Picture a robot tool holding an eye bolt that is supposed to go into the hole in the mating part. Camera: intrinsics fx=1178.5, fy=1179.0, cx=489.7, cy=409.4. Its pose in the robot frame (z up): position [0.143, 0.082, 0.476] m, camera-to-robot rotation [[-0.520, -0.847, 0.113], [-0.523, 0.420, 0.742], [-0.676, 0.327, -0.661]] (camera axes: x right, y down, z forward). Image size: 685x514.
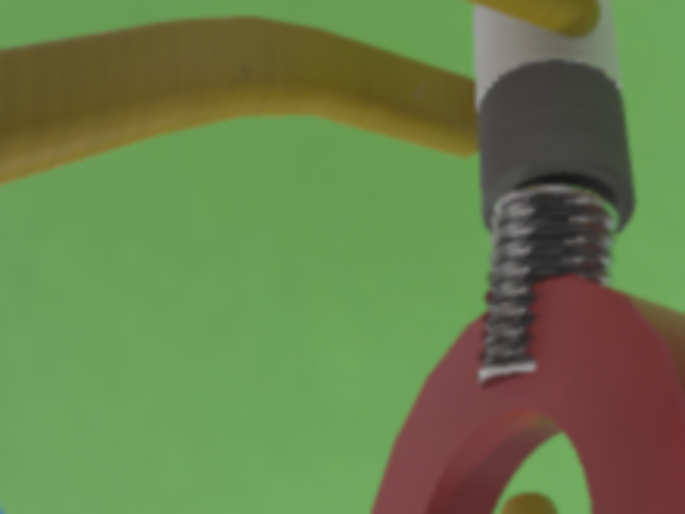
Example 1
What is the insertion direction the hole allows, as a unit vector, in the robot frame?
[0.81, 0.02, -0.58]
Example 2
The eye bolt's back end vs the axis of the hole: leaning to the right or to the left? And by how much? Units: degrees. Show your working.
Leading end at (555, 211)
20 mm back along its center line: (534, 458)
If it were straight, that would be at (573, 436)
The difference has a component of 41.7 px to the left
At about 13.91 px/mm, that's 41.7 / 13.91 = 3.0 mm
Its back end leans asin(3.0 / 20) = 9° that way, so its leading end points to the right
=> 9 degrees left
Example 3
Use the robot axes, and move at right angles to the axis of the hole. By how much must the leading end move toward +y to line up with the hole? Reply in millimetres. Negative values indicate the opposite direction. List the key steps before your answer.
Move to the right ≈ 0.2 mm, along [-0.46, -0.61, -0.65]
Move further from the camera ≈ 6.6 mm, along [-0.37, 0.80, -0.48]
y: 0.2 × -0.61 + 6.6 × 0.8 = 5.2 mm
=> +5.2
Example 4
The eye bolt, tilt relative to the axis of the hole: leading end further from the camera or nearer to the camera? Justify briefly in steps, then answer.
If it were straight, the eye bolt would be seen about 51° from end-on
It's seen about 65° from end-on
Its back end leans 65 - 51 = 14° further from the camera, so its leading end points nearer to the camera
=> Nearer
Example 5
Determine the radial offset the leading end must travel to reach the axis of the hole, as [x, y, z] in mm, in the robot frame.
[-2.5, 5.1, -3.3]
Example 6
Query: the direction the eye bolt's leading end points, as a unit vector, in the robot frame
[0.79, -0.25, -0.55]
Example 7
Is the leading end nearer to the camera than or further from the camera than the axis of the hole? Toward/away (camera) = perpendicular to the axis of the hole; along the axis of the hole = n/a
Nearer
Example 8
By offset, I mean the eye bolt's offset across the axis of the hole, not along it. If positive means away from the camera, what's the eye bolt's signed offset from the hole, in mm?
-6.6 mm
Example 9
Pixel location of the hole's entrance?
(558, 213)
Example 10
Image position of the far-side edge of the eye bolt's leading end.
(559, 237)
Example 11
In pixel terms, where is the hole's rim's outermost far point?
(561, 250)
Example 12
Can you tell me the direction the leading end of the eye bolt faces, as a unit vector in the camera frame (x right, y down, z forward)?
[0.09, -0.96, 0.27]
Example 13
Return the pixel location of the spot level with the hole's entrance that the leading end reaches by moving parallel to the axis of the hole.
(551, 162)
